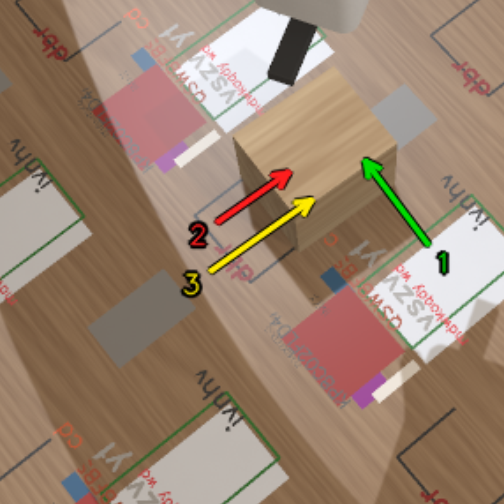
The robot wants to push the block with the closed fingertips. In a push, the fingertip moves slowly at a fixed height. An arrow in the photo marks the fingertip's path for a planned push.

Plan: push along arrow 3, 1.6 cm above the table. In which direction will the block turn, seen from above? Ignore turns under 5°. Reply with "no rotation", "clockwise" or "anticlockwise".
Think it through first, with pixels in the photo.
The push goes from (211, 270) to (311, 200).
In the photo, it goes mostly right.
The center of mass is at (316, 160). Projected to the push's height, it's at (316, 169).
The push's line passes below the center of mass.
Pushing right, below the center of mass, turns it counterclockwise.
Answer: anticlockwise
